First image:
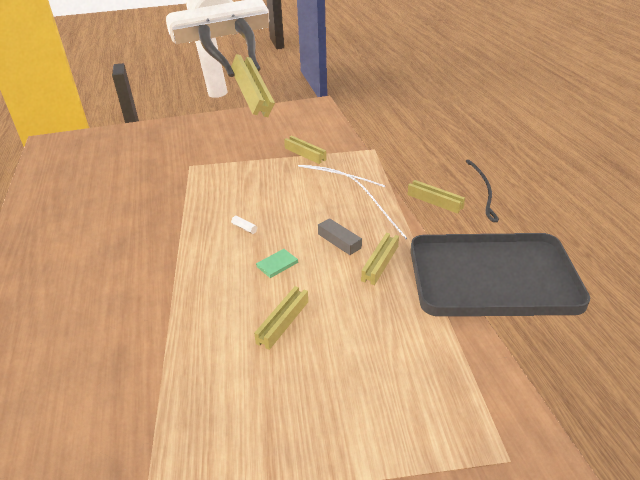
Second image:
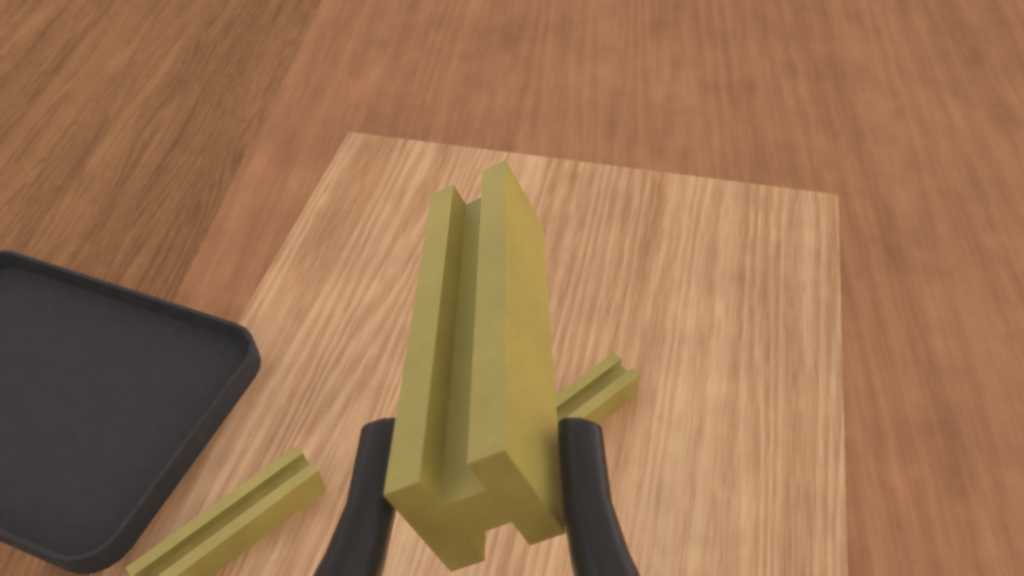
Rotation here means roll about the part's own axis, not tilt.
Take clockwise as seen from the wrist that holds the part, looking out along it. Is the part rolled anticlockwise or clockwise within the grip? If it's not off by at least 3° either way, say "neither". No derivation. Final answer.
anticlockwise

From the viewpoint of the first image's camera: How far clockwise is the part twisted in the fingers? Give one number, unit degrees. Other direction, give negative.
27

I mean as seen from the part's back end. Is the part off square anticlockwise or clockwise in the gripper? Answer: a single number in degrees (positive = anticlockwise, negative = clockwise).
27
